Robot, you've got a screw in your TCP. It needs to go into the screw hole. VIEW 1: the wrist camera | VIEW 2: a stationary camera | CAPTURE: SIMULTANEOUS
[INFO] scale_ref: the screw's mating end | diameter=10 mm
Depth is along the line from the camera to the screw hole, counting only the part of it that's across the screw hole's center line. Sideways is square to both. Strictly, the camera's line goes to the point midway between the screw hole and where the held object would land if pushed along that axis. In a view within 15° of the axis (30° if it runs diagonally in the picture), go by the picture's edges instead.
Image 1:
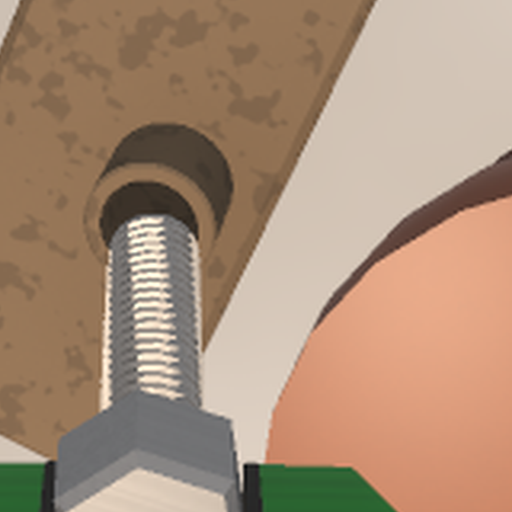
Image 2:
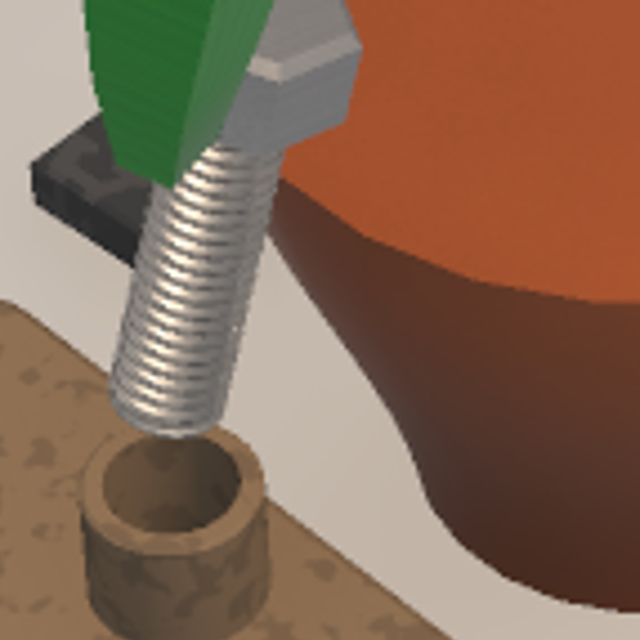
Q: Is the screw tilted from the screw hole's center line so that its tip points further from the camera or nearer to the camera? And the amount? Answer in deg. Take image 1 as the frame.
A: nearer, 4°
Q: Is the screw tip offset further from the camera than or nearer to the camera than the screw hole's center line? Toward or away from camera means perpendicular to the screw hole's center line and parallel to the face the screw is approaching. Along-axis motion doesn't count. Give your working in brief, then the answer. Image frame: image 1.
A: Image 1: tip at (153, 249), screw hole at (148, 227)
Image 2: tip at (165, 401), screw hole at (171, 483)
Let g be the gap along the axis, d the offset away from image 1's camera, and s the offset to the right in image 1
s ≈ 1.5 mm
In image 1 it looks 1.9 mm out along the axis: 0.47 g + 0.88 d - 0.01 s = 1.9
In image 2 it looks 6.7 mm out along the axis: 0.67 g - 0.57 d + 0.47 s = 6.7
Solving: g = 7.4 mm, d = -1.8 mm
Answer: nearer
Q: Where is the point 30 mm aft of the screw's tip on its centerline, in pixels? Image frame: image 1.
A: (151, 442)
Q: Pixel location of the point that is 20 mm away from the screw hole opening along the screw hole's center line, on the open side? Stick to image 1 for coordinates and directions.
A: (109, 312)
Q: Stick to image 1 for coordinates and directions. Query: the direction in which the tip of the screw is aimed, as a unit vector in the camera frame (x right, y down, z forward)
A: [0.00, -0.36, 0.93]
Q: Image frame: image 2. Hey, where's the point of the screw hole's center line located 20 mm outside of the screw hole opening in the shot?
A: (158, 316)
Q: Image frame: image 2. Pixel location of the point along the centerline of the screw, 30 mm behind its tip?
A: (229, 119)
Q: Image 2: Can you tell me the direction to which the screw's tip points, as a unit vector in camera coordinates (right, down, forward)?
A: [-0.24, 0.75, 0.61]
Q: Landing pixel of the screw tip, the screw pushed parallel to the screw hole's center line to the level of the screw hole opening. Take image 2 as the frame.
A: (170, 462)
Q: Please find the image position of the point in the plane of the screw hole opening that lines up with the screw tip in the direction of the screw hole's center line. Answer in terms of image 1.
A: (166, 220)
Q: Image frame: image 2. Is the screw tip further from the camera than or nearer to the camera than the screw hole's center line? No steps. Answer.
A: further
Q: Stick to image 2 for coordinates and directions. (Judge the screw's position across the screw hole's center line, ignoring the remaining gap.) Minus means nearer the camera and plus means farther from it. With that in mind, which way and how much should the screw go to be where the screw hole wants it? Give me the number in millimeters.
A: -2.4 mm
